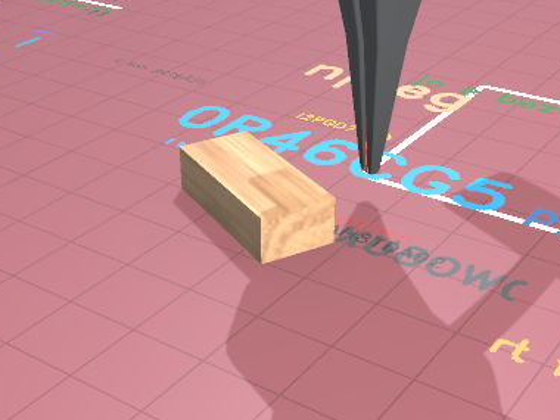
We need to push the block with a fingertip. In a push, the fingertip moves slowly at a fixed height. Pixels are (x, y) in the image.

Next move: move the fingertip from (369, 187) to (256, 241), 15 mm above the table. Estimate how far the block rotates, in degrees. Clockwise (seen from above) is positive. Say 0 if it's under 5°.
41
